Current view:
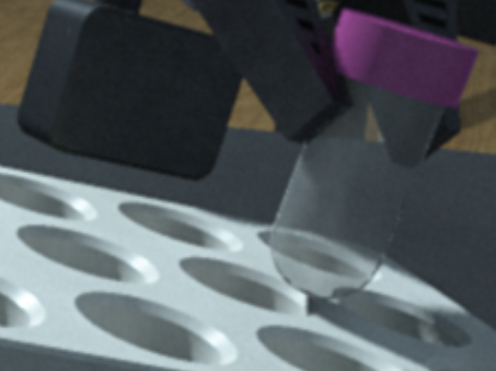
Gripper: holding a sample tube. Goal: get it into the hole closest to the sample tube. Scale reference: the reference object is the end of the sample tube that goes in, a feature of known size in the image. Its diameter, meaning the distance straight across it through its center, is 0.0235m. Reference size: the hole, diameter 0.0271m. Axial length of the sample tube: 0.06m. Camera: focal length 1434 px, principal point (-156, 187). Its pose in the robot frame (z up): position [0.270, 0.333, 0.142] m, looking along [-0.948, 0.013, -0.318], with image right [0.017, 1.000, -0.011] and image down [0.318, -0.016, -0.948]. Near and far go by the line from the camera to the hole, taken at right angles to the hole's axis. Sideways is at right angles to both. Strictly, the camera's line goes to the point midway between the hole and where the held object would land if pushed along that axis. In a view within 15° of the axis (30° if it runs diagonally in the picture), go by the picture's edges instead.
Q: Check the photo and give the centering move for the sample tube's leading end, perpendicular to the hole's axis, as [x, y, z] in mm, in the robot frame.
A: [0.4, -12.9, 3.6]
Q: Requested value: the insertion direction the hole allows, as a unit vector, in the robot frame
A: [0.04, -0.27, -0.96]
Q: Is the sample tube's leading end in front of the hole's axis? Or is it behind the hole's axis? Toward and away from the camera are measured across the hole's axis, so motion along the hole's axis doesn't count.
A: Behind
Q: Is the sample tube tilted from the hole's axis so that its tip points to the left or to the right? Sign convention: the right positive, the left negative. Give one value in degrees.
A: -1
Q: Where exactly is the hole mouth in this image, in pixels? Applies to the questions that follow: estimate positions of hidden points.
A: (248, 285)
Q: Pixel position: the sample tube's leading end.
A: (307, 293)
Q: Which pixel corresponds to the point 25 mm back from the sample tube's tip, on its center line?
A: (349, 187)
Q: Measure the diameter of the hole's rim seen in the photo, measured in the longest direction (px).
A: 129
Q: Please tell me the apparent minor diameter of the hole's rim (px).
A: 30
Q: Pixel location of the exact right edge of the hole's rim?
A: (310, 307)
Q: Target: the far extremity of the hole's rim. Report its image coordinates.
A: (254, 271)
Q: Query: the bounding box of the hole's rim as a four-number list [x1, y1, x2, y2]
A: [187, 260, 310, 311]
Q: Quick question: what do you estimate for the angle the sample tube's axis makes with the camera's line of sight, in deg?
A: 77
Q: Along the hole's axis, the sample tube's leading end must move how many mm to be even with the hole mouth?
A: 1.3 mm
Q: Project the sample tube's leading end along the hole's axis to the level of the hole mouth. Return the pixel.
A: (305, 298)
